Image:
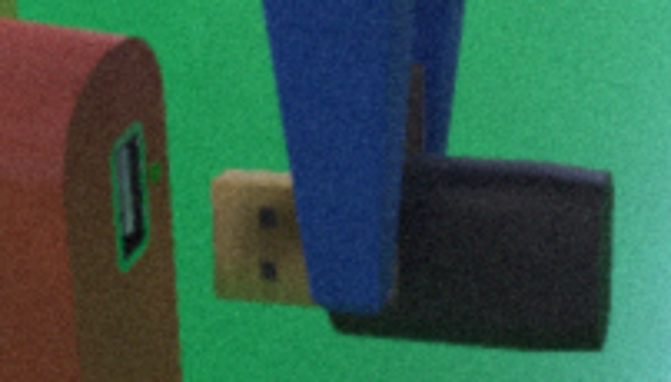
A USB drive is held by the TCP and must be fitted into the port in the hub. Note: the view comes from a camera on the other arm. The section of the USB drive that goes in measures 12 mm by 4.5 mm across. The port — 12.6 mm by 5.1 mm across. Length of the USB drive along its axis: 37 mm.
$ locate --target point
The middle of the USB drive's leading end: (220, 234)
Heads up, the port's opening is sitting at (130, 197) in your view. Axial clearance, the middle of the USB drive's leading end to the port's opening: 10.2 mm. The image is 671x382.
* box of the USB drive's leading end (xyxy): [209, 168, 230, 299]
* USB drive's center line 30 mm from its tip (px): (528, 256)
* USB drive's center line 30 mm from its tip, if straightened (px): (523, 290)
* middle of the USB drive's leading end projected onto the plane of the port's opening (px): (126, 216)

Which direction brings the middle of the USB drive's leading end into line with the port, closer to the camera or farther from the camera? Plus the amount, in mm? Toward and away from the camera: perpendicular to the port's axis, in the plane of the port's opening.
farther, 0.1 mm

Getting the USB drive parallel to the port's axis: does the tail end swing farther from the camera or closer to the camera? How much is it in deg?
0°

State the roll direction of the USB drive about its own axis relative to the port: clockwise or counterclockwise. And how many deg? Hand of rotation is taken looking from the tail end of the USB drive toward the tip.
clockwise, 14°

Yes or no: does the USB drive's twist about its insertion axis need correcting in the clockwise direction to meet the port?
No

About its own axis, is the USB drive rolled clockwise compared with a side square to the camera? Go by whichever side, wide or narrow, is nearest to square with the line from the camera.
no

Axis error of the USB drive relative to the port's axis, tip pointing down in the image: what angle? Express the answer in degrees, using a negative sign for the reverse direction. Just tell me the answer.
6

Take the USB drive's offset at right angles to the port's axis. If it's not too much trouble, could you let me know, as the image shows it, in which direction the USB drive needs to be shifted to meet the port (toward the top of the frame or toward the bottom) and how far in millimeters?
Toward the top of the frame, 1.9 mm

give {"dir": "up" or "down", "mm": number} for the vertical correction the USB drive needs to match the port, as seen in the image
{"dir": "up", "mm": 1.9}
